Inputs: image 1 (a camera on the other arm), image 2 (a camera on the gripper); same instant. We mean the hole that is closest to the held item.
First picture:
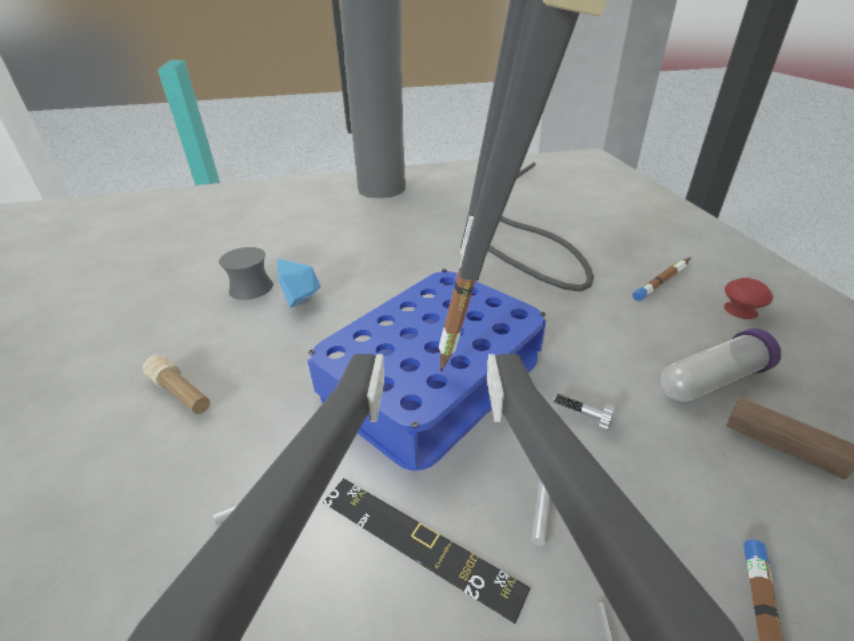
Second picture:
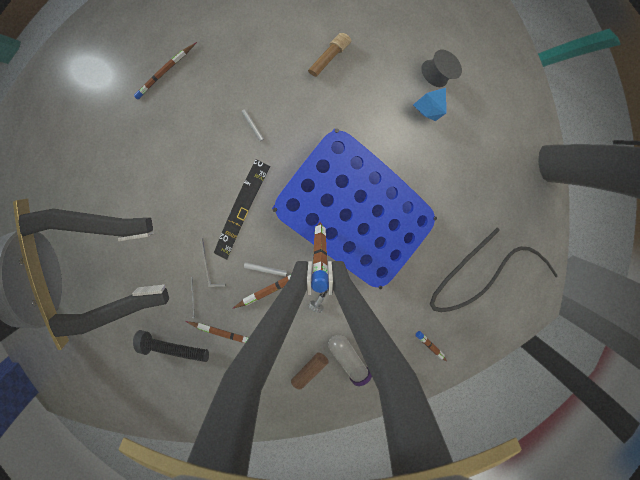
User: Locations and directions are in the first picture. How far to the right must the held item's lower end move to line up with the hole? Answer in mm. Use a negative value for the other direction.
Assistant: -2.8
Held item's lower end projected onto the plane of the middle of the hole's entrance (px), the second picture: (319, 221)
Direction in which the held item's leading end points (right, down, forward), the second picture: [0.00, -0.41, 0.91]
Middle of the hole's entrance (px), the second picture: (312, 219)

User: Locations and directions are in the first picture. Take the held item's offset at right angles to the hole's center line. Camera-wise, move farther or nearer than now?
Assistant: Nearer
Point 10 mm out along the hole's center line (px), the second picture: (313, 221)

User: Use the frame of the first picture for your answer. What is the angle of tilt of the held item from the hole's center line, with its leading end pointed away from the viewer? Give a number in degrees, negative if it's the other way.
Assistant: 5
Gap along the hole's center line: 1.9 mm
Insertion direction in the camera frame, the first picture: [0.01, 0.81, 0.59]
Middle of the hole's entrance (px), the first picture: (436, 381)
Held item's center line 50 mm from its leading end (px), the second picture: (319, 244)
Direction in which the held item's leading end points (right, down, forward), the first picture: [-0.17, 0.74, 0.65]
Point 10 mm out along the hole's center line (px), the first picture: (436, 369)
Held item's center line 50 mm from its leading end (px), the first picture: (456, 314)
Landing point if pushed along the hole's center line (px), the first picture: (441, 373)

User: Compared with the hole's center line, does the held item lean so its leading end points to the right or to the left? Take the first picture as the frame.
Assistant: Left

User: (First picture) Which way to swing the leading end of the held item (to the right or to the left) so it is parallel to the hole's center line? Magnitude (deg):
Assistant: Right, 11°
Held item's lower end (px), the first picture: (441, 371)
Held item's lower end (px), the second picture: (319, 222)
